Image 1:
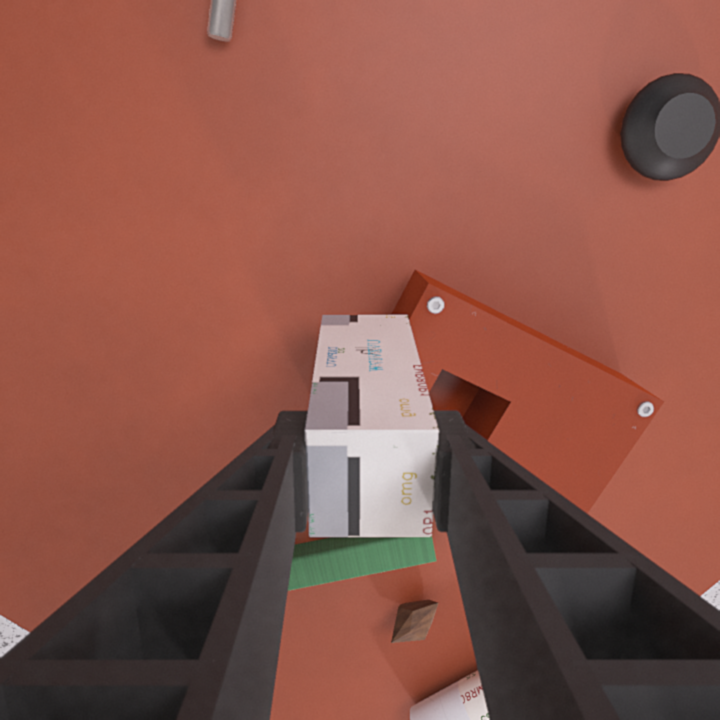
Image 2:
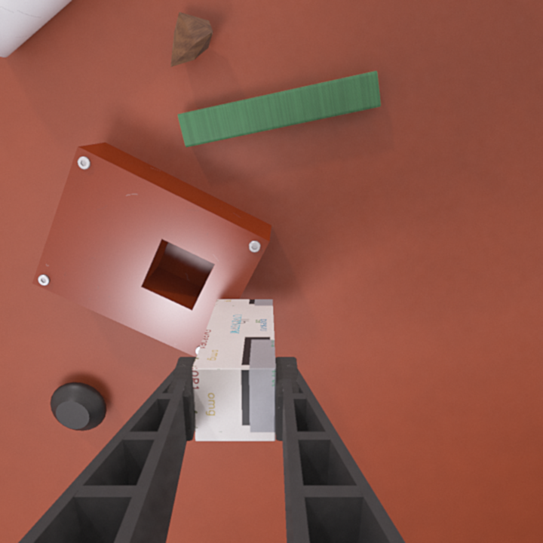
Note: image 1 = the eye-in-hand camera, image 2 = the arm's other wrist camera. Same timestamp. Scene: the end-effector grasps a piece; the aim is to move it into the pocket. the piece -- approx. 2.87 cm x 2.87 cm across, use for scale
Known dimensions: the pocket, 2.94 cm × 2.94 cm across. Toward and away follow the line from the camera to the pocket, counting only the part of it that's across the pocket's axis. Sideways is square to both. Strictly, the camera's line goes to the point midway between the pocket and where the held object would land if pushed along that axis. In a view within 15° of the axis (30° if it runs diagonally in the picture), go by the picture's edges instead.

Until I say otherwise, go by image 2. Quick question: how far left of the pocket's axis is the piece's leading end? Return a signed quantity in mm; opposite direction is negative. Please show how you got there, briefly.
Leading end at x=245, y=325, pocket at x=177, y=275
Gap along the axis ≈ 2.2 mm
Pushed straight in, it lands at x=245, y=323
Its miss has a component of 80.8 px right
Scale that way ≈ 1.92 px/mm
Offset = 80.8 / 1.92 = 42.1 mm
=> -42.1
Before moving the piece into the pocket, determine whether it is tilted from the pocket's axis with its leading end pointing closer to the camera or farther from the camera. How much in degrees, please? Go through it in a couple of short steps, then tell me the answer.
If it were straight, the piece would be seen about 28° from end-on
It's seen about 21° from end-on
Its tail end leans 28 - 21 = 7° closer to the camera, so its leading end points farther from the camera
=> Farther, 7 deg
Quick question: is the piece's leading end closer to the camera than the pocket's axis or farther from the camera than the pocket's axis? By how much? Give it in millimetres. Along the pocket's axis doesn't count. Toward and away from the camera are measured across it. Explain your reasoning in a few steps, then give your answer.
Image 2: leading end at x=245, y=325, pocket at x=177, y=275
Image 1: leading end at x=364, y=353, pocket at x=457, y=419
Let g be the gap along the axis, d the offset away from image 2's camera, and s the offset to the right in image 2
s ≈ 42.0 mm
In image 2 it looks 2.7 mm out along the axis: 0.42 g + 0.88 d - 0.2 s = 2.7
In image 1 it looks -34.8 mm out along the axis: 0.45 g - 0.56 d - 0.7 s = -34.8
Solving: g = 2.3 mm, d = 11.5 mm
=> Farther, 11.5 mm
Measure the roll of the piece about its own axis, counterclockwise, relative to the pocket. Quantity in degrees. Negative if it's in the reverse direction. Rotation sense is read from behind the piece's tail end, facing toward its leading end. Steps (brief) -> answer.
Across its leading end, its midline runs from x=217, y=325 to x=272, y=325
Matched to the pocket, that would run from x=220, y=313 to x=269, y=336
So it's rolled about 27° counterclockwise
=> 27
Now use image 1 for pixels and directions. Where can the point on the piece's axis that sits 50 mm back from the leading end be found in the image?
x=368, y=425
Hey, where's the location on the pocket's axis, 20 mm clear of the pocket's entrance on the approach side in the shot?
x=470, y=442
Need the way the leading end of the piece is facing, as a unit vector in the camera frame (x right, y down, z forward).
[0.00, -0.39, 0.92]
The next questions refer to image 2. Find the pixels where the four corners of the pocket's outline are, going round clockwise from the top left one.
x=161, y=238, x=215, y=264, x=192, y=310, x=140, y=286
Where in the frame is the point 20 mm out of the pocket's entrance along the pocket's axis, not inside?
x=167, y=290
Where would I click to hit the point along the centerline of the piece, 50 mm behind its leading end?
x=239, y=369
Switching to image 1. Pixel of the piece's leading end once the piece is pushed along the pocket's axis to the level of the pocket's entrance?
x=364, y=351
